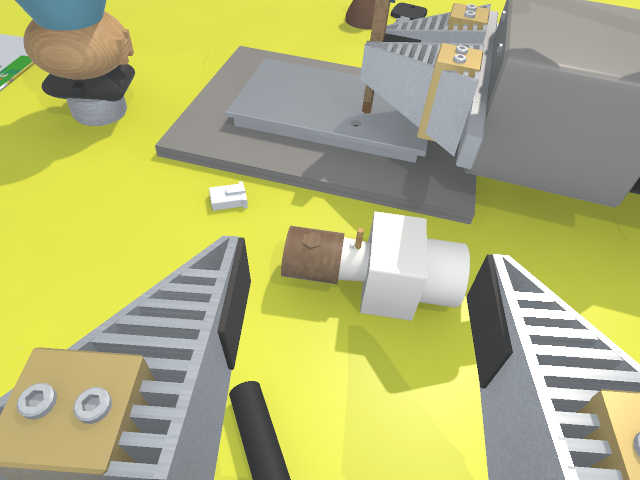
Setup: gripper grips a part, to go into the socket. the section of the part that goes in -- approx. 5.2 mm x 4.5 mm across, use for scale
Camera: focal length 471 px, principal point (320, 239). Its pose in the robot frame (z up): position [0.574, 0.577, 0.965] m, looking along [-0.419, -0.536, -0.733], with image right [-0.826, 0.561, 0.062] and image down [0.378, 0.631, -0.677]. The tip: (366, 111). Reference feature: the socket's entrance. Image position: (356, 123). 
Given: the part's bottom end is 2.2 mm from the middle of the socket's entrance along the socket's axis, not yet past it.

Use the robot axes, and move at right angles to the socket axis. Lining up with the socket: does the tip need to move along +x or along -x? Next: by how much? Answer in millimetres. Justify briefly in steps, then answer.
Move right ≈ -4.3 mm, along [-0.74, 0.67, 0.00]
Move farther from the camera ≈ -8.3 mm, along [-0.67, -0.74, 0.00]
x: -4.3 × -0.74 + -8.3 × -0.67 = 8.7 mm
=> +x, 8.7 mm
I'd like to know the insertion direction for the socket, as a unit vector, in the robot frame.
[0.00, 0.00, -1.00]
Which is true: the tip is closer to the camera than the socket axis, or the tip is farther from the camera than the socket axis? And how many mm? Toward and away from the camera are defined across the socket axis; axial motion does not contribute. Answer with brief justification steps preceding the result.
Tip at (366, 111), socket at (356, 123)
Gap along the axis ≈ 2.2 mm
Pushed straight in, it lands at (365, 115)
Its miss has a component of 9.2 px farther from the camera
Scale that way ≈ 1.1 px/mm
Offset = 9.2 / 1.1 = 8.4 mm
=> farther, 8.4 mm
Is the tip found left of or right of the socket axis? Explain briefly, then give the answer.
Tip at (366, 111), socket at (356, 123)
Gap along the axis ≈ 2.2 mm
Pushed straight in, it lands at (365, 115)
Its miss has a component of 8.6 px right
Scale that way ≈ 1.99 px/mm
Offset = 8.6 / 1.99 = 4.3 mm
=> right
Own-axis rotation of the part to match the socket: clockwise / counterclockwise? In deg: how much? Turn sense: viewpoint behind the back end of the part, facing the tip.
Unclear from this view: probably between 16° clockwise and 24° counterclockwise. I'd look again from closer, or from another side.
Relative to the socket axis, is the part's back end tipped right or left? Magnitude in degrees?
0°
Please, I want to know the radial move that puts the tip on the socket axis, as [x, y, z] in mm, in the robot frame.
[8.8, 3.3, 0.0]
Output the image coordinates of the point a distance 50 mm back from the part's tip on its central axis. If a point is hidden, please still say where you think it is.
(382, 9)
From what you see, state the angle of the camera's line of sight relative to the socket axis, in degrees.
57°
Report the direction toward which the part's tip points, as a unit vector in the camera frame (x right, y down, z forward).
[-0.06, 0.68, 0.73]
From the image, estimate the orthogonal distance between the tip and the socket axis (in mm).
9.4 mm
